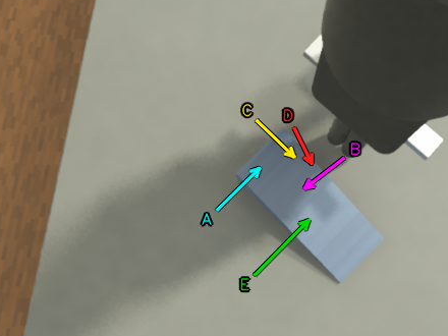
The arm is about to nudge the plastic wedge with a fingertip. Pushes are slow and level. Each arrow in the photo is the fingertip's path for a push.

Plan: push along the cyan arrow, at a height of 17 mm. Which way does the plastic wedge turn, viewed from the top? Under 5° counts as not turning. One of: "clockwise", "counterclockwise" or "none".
clockwise
